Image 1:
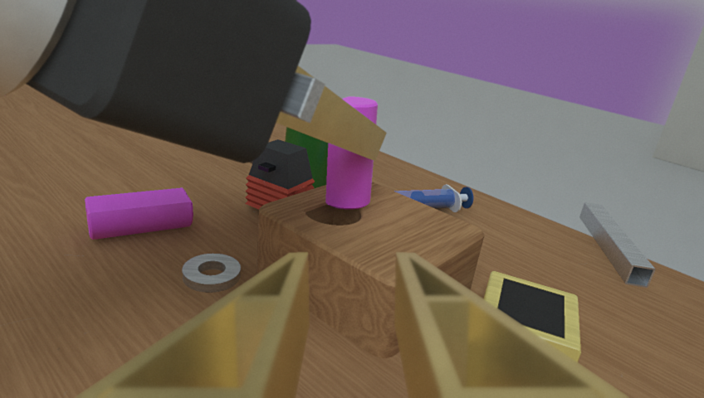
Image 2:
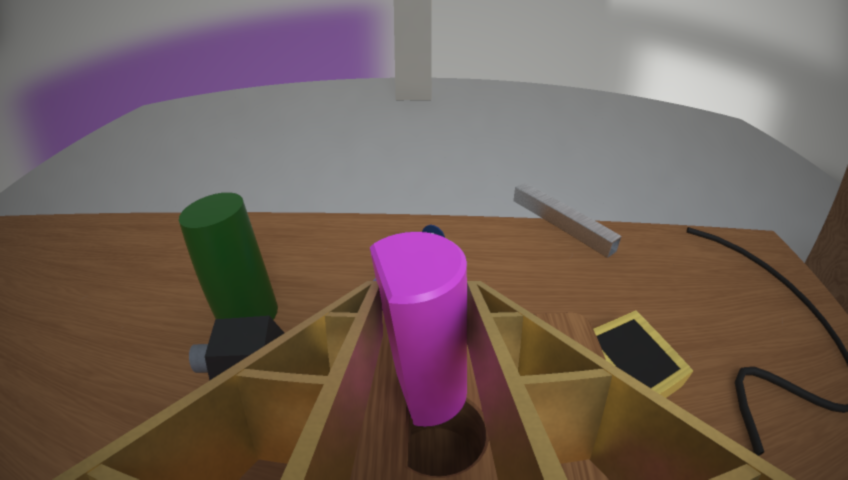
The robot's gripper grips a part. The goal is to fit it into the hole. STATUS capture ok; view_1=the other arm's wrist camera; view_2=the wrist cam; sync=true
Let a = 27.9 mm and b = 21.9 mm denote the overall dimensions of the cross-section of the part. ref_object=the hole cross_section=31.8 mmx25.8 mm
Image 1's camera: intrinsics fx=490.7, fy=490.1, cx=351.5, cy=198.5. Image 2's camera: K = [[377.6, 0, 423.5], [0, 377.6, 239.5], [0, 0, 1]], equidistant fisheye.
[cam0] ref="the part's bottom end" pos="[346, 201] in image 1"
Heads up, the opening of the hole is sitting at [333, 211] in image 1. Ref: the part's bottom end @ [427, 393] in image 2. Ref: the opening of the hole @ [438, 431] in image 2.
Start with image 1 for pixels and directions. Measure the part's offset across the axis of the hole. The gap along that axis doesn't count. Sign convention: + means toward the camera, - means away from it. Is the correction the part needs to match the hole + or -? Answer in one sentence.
The correction is +.
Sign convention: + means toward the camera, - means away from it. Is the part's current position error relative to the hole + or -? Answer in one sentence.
The error is -.
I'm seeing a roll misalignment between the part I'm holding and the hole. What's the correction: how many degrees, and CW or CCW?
17.3° CW
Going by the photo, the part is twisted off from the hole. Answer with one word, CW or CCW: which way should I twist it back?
CW
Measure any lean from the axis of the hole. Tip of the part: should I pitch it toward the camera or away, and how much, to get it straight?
Away, 3.1°
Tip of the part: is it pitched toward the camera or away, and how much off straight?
Toward, 3.1°
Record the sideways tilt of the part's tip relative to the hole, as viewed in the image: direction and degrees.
Right, 3.4°
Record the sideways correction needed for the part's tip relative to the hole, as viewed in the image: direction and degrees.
Left, 3.4°
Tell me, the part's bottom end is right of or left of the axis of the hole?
Right
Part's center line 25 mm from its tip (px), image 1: [348, 160]
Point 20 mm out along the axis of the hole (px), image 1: [337, 178]
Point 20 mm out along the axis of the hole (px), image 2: [440, 401]
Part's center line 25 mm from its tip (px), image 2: [420, 349]
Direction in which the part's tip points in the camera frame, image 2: [0.08, 0.83, 0.56]
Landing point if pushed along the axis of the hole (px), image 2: [427, 394]
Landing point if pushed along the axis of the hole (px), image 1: [346, 202]
